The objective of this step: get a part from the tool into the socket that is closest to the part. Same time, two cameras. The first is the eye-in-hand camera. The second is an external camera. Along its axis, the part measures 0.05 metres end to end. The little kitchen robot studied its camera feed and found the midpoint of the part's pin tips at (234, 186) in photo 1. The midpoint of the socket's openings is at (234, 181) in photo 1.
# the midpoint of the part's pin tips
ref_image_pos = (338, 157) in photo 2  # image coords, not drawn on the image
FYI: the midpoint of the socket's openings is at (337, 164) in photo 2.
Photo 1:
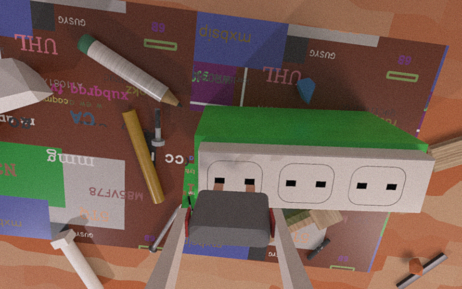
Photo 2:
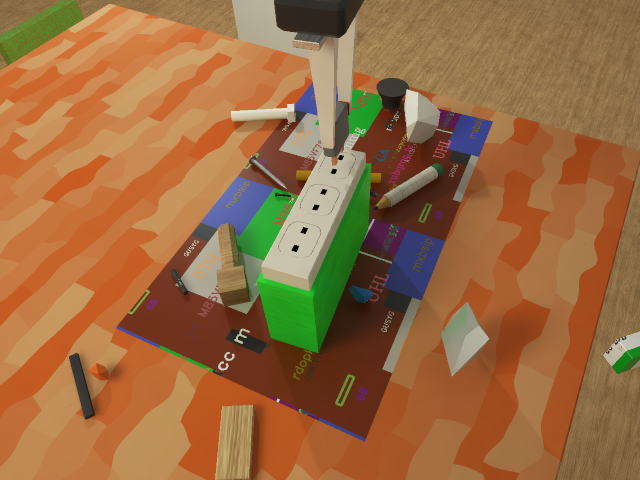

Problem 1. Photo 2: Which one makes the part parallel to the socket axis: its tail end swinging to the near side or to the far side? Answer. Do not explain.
Near side
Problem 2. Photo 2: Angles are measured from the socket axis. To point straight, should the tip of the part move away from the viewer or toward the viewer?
away
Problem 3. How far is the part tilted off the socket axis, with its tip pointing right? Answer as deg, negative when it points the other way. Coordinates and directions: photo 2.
4
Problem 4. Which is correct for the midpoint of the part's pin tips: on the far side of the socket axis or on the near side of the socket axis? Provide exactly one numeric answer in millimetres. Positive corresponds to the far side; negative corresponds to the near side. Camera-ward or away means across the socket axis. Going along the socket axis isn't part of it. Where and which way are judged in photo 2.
-0.3
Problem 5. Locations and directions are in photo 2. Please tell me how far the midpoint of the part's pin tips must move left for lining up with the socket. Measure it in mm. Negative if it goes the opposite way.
1.0
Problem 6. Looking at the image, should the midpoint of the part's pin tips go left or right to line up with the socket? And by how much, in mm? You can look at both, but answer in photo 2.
Left, 1.0 mm
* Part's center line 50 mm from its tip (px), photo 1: (228, 236)
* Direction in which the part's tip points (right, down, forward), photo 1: [0.08, -0.42, 0.90]
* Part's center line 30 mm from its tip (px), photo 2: (335, 132)
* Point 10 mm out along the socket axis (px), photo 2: (337, 157)
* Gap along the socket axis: 9.8 mm
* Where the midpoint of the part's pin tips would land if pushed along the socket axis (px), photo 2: (338, 164)
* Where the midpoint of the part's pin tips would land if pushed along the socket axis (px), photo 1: (234, 179)
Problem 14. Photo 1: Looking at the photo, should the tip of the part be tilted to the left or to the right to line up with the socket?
To the left.
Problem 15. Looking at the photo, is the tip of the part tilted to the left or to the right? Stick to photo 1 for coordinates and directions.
To the right.
